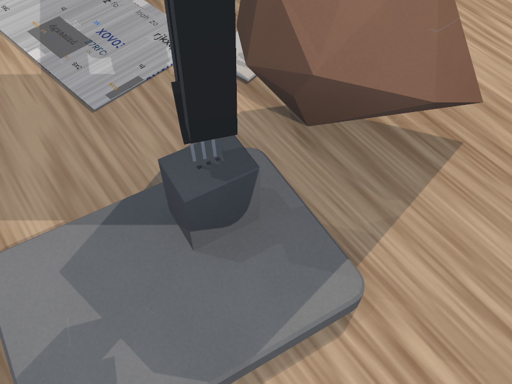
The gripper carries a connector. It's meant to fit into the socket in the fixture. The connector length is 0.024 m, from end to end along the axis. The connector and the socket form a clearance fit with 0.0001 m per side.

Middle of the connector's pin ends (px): [204, 157]
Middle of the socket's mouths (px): [208, 162]
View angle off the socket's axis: 41°
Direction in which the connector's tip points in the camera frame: [0.02, 0.59, 0.80]
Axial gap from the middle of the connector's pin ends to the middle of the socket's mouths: 1.9 mm
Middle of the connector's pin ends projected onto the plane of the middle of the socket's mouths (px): [205, 162]
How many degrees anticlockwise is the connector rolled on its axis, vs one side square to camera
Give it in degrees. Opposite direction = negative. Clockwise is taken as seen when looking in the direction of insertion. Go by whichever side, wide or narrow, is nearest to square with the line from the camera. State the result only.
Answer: 6
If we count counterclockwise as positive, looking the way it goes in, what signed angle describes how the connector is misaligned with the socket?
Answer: -15°
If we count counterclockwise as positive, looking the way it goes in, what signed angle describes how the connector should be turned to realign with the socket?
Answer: 15°
